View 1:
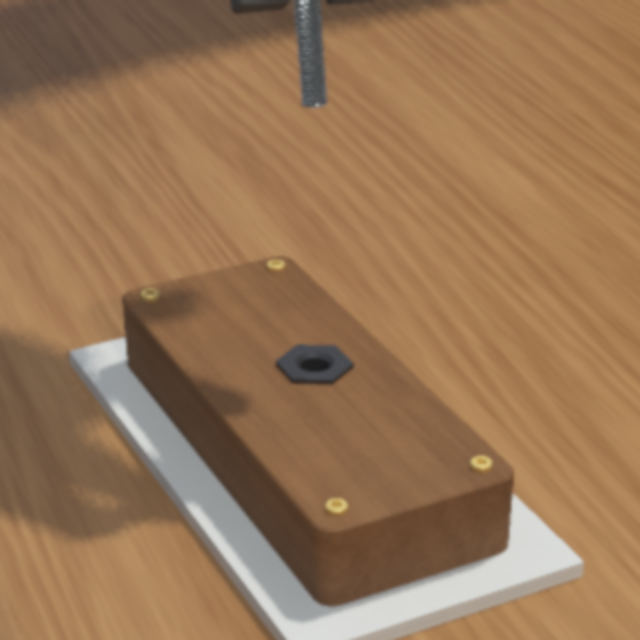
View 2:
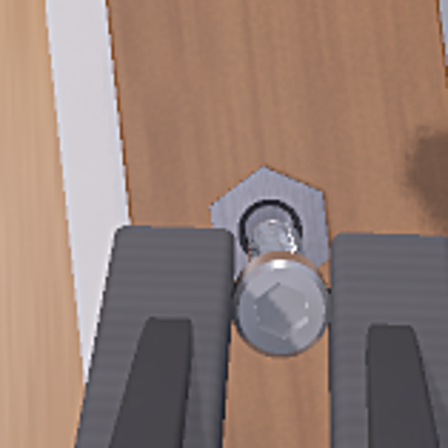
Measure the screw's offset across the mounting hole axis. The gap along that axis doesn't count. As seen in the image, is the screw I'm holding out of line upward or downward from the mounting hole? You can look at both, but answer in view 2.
upward
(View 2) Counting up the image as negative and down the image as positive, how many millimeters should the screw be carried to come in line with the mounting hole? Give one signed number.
+0.6 mm
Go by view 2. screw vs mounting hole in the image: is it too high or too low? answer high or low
high
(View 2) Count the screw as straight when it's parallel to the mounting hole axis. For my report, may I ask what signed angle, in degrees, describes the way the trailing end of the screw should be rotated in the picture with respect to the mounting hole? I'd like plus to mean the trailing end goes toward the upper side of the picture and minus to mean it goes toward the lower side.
+10°
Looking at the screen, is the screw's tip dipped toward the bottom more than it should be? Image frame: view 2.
No
